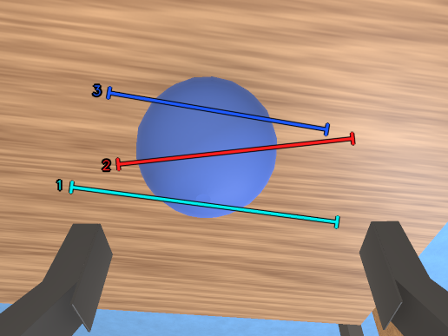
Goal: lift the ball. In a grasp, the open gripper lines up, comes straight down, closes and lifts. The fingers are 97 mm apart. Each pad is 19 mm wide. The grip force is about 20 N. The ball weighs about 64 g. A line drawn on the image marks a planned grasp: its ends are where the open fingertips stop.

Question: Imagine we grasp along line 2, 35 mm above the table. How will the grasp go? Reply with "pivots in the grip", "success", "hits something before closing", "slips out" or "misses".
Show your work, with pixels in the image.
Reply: Open fingertips: (118, 164) and (352, 138)
Way in: clear.
The fingers overlap it by 24 mm from their tips.
Width at the pads: 56 mm
Once gripped, the pads press on it about 10° from head-on.
Weight: about 64 g
Center of mass: (207, 147), 2 mm horizontally from the middle of where it's gripped
The pads can hold that.
Answer: success
